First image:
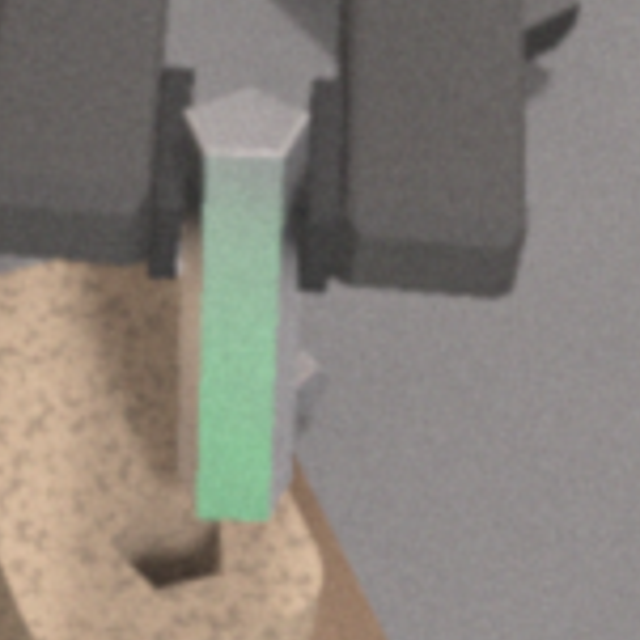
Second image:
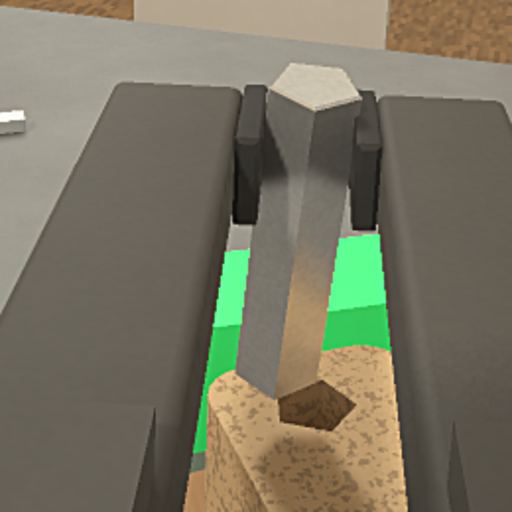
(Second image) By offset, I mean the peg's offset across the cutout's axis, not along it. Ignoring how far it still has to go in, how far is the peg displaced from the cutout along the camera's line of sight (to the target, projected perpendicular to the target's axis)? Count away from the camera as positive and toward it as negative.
-1.9 mm
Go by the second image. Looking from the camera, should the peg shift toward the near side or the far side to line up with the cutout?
Far side
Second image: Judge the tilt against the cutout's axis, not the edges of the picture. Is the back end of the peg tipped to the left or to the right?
right
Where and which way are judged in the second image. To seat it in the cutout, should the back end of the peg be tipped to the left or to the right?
left
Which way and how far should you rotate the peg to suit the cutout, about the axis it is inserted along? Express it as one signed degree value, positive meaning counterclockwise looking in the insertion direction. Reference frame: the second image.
+24°
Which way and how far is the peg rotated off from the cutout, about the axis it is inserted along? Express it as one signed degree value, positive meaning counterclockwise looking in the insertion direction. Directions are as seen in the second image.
-24°
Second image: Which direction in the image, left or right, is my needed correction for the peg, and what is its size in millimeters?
Right, 4.6 mm
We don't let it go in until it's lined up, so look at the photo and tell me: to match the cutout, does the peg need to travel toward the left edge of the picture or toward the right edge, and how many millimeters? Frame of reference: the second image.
Toward the right edge, 4.6 mm
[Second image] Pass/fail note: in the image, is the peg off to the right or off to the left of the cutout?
Off to the left
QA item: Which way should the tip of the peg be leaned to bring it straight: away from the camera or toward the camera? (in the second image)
The tip should be leaned 10° toward the camera.
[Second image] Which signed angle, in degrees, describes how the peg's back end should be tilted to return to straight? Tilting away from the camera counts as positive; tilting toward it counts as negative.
+10°
